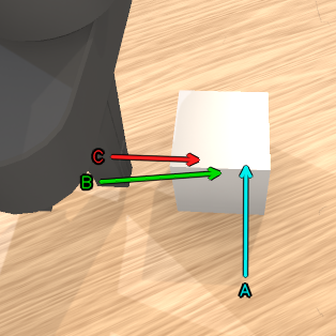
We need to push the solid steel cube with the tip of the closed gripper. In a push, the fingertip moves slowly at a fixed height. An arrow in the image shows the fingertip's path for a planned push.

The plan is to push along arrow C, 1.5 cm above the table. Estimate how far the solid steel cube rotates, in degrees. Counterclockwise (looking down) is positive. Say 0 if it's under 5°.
0

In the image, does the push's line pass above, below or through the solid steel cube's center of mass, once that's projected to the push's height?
Through it

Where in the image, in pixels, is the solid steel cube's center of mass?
(221, 152)
